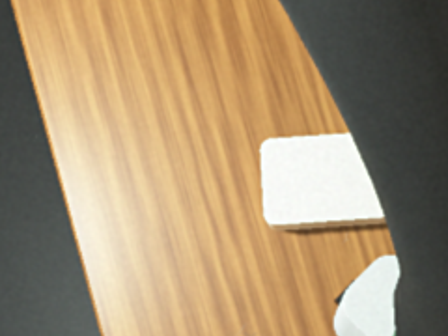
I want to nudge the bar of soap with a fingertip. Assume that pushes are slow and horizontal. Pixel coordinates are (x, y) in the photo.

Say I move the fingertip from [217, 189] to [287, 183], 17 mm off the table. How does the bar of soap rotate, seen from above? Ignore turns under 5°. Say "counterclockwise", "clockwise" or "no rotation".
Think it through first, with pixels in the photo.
In the photo, it goes mostly right.
The center of mass is at [330, 181].
The push's line passes through the center of mass.
Pushing right, through the center of mass, slides it with almost no turn.
Answer: no rotation
